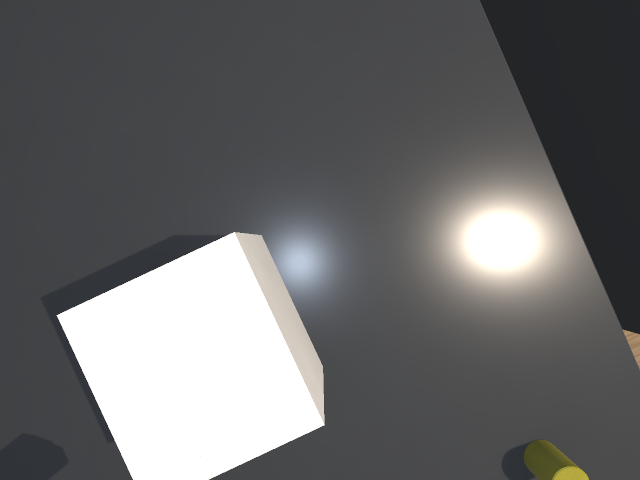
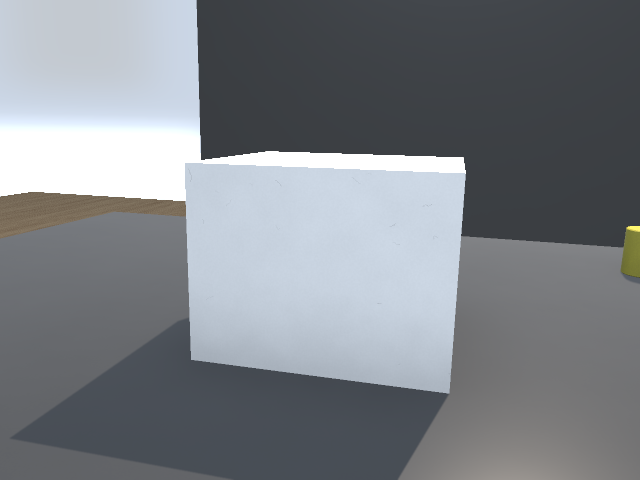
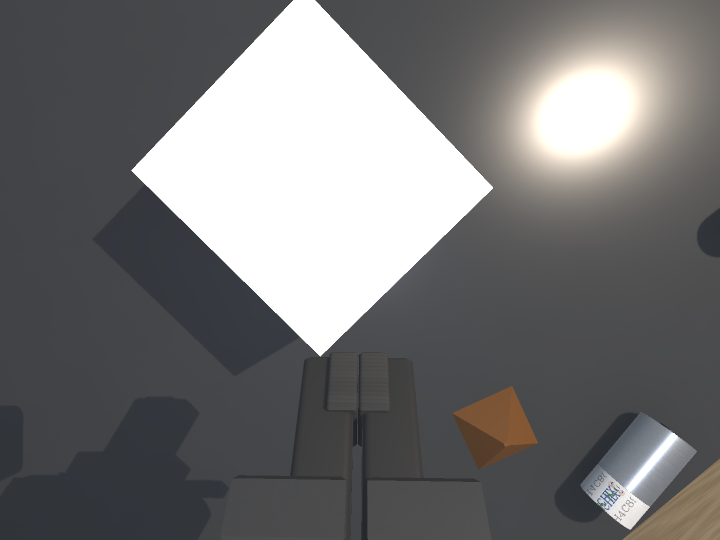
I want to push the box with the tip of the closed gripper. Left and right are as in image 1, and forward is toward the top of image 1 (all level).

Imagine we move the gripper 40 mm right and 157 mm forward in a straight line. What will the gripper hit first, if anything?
Nothing
